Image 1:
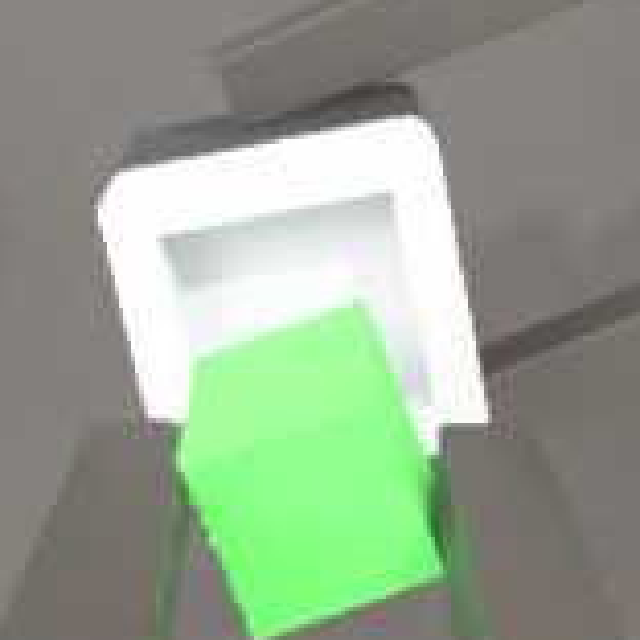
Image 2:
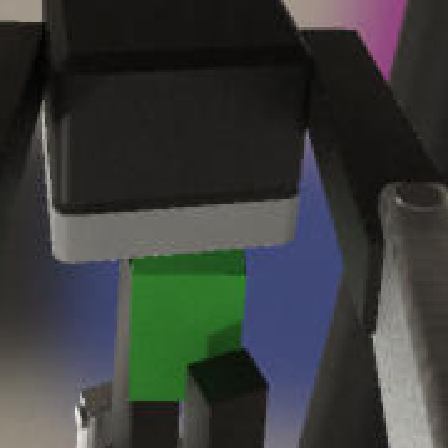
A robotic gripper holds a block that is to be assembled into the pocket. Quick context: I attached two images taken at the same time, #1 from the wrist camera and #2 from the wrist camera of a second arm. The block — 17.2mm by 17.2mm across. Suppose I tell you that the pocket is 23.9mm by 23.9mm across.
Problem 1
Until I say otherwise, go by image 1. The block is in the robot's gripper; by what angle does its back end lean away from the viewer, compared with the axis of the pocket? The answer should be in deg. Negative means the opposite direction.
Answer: 1

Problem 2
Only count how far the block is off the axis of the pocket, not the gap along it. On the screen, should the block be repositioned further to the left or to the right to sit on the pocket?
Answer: It should be repositioned further to the left.

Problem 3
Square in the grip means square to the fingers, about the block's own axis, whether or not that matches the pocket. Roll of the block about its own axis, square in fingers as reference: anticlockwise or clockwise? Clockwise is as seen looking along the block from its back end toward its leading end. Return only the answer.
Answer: anticlockwise

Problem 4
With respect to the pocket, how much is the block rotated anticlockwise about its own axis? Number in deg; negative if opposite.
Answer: 9

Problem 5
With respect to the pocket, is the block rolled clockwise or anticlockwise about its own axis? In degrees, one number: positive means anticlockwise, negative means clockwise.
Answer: 9

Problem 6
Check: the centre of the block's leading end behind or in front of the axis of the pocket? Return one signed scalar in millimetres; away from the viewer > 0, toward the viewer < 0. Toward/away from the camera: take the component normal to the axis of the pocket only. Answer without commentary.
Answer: 4.8
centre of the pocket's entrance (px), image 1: (299, 324)
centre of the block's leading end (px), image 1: (311, 405)
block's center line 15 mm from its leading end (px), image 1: (313, 468)
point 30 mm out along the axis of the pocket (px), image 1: (299, 436)
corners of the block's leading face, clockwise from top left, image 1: (194, 357), (364, 295), (425, 451), (260, 511)
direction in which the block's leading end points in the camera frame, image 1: [-0.07, -0.28, 0.96]
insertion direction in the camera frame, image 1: [-0.07, -0.27, 0.96]
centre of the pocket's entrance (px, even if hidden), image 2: (160, 182)
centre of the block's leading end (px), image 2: (188, 236)
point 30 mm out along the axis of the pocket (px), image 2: (152, 335)
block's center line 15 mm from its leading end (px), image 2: (185, 311)
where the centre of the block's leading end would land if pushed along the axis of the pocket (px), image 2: (192, 180)
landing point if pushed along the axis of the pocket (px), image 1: (311, 368)
